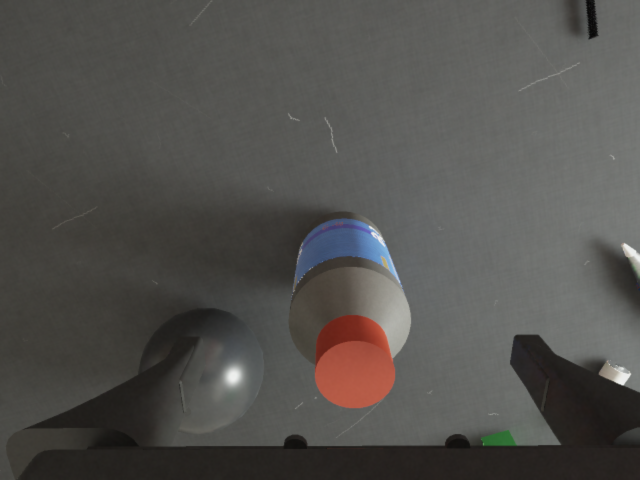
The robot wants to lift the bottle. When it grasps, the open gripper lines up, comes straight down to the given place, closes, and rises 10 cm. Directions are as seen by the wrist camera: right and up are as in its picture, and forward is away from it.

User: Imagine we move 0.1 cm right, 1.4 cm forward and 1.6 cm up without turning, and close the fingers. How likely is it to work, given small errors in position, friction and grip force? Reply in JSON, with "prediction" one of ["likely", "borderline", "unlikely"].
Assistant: {"prediction": "unlikely"}

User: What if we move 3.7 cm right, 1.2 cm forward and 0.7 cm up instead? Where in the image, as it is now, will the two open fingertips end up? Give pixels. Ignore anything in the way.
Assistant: [313, 323] and [598, 321]

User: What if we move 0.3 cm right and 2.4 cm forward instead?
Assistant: [227, 336] and [491, 334]

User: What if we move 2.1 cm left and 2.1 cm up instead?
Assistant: [142, 289] and [448, 286]

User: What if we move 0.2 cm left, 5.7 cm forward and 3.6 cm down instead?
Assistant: [232, 396] and [452, 395]

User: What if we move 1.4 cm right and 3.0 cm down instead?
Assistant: [246, 439] and [553, 438]

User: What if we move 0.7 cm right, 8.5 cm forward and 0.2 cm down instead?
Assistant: [260, 313] and [454, 312]

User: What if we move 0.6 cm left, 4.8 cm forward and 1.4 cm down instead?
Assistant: [220, 354] and [450, 353]
